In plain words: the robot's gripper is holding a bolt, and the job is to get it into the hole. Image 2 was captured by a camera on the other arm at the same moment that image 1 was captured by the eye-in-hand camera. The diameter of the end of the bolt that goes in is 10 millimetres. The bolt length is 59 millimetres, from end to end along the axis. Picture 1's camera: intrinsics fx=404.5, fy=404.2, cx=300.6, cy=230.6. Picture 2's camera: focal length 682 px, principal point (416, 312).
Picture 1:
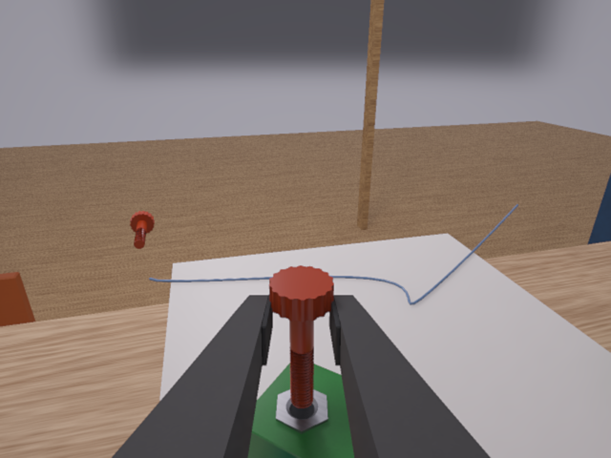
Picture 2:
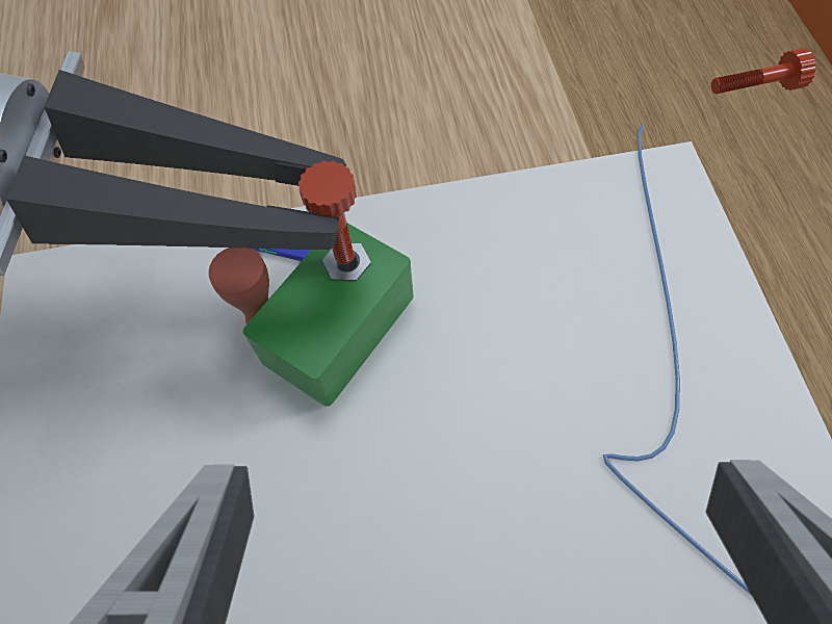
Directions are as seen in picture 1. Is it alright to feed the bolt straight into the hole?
Yes. It's lined up and straight, so slide it straight in.
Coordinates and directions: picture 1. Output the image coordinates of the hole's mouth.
(302, 406)
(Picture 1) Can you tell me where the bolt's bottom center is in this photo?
(302, 399)
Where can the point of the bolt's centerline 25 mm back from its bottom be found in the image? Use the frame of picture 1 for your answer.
(301, 353)
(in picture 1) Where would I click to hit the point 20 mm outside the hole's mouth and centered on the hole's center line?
(302, 370)
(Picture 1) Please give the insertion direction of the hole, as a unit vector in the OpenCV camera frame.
[0.00, 0.91, 0.41]
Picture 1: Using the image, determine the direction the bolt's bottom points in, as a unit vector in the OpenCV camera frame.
[0.00, 0.91, 0.41]
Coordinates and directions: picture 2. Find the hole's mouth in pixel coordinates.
(346, 260)
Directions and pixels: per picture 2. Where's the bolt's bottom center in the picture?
(344, 256)
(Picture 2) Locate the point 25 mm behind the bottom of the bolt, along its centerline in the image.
(337, 228)
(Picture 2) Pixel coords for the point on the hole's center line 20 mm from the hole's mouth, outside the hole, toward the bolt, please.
(340, 239)
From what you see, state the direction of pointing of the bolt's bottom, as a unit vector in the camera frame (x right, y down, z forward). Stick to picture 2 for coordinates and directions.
[0.04, 0.46, 0.89]
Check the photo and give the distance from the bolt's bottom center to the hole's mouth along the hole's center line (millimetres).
4.3
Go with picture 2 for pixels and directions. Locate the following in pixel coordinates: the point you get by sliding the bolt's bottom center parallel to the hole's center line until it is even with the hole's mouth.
(345, 260)
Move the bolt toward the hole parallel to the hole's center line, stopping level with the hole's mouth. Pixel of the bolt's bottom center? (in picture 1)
(302, 407)
